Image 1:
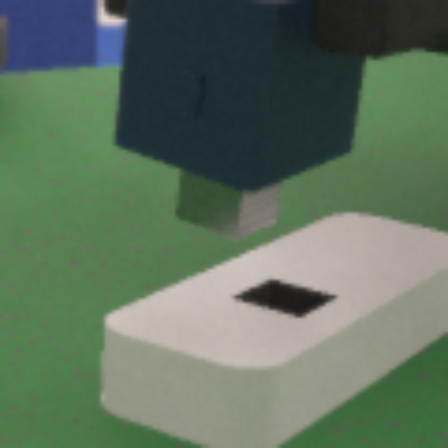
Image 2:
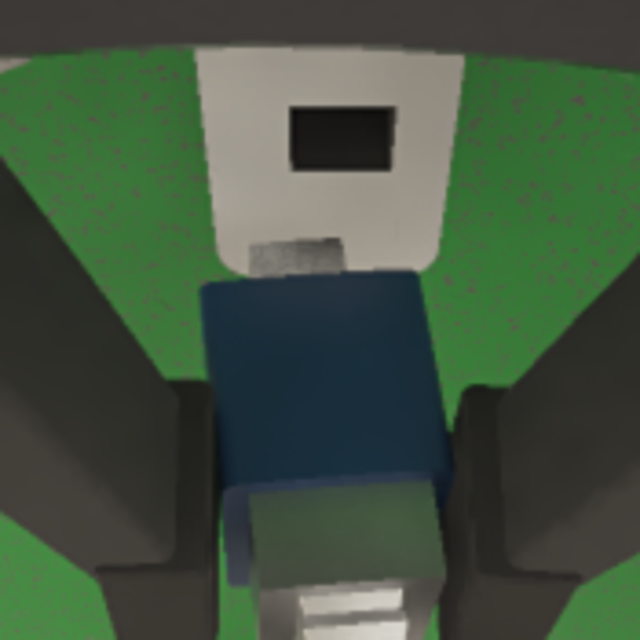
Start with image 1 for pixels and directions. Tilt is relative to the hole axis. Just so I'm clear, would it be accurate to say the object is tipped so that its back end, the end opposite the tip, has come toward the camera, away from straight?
Yes

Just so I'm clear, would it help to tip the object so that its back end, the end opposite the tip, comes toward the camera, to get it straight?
No

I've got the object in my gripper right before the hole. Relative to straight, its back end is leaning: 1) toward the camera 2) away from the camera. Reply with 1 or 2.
1

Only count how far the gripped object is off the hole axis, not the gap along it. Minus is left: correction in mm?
9 mm

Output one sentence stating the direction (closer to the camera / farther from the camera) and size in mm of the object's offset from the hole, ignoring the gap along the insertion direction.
The object is 5 mm closer to the camera.

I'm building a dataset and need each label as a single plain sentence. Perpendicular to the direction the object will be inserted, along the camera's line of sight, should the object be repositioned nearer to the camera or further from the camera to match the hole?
It should be repositioned further from the camera.

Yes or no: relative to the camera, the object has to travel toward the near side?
No

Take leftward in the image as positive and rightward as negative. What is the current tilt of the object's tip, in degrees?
4°

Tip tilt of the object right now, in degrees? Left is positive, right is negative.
+4°

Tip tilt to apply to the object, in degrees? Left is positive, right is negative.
-4°
